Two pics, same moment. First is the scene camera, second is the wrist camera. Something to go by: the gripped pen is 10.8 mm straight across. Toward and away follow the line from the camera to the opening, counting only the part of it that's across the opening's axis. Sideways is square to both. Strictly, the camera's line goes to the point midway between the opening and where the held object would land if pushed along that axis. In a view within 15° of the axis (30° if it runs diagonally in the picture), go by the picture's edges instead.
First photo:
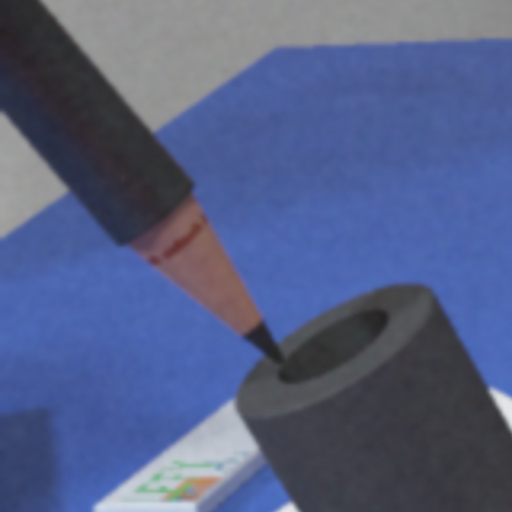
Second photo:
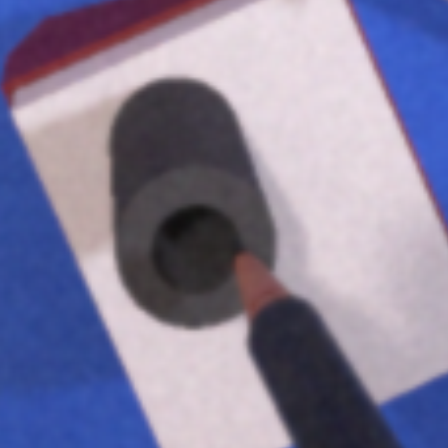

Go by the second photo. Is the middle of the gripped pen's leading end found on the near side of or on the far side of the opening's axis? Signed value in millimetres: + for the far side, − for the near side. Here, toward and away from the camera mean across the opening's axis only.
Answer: -0.6

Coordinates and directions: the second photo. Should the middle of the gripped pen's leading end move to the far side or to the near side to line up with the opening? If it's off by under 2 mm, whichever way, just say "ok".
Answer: ok

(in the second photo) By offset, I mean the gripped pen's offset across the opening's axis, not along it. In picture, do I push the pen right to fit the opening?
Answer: No

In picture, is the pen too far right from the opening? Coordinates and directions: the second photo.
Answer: Yes

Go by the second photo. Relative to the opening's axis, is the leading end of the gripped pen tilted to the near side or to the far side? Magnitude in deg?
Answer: 4 degrees to the near side

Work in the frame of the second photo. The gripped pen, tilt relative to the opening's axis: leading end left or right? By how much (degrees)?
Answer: 9 degrees left

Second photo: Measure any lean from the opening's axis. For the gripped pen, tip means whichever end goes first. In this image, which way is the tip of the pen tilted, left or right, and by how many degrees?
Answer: Left, 9 degrees
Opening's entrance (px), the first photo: (333,346)
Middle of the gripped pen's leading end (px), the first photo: (281,362)
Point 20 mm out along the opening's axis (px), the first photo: (248,201)
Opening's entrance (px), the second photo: (196,249)
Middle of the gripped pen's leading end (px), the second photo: (233,242)
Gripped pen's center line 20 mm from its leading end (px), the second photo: (278,323)
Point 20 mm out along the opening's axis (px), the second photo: (212,328)
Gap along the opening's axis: 1.8 mm
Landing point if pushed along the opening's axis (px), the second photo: (232,236)
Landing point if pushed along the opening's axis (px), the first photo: (289,375)
